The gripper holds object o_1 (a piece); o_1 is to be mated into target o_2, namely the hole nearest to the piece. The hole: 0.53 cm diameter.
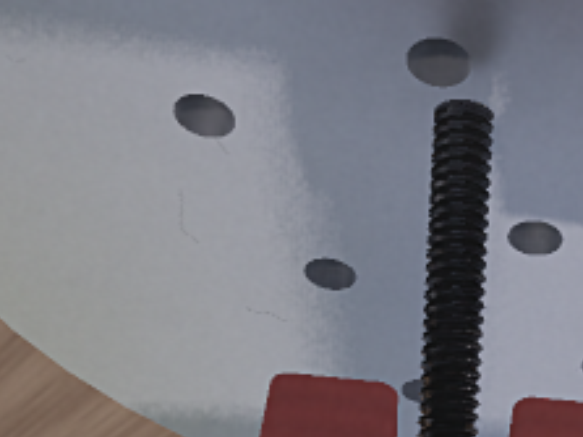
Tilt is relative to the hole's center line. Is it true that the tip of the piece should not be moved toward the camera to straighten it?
Yes

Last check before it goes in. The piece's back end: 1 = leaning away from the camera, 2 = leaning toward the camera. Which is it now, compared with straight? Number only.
1

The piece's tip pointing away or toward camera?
toward

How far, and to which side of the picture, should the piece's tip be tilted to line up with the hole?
3° to the right

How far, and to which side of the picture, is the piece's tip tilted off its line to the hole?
3° to the left

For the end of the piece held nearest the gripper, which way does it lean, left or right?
right

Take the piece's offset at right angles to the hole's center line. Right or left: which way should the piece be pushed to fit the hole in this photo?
It should be pushed to the left.

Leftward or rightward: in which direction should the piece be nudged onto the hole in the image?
Leftward

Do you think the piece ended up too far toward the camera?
No
